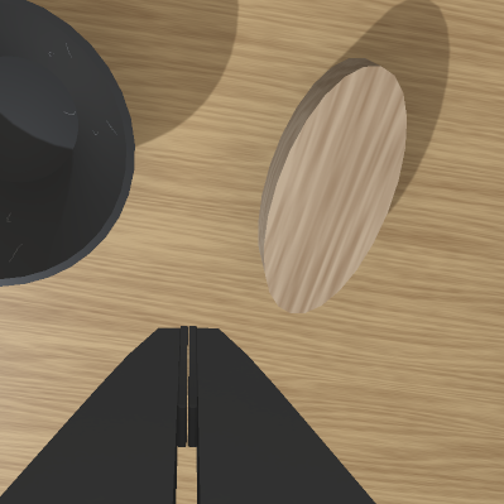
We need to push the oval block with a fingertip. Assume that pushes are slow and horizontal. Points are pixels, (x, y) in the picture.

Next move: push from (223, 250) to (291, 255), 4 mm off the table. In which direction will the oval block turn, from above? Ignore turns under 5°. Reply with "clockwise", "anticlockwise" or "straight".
anticlockwise
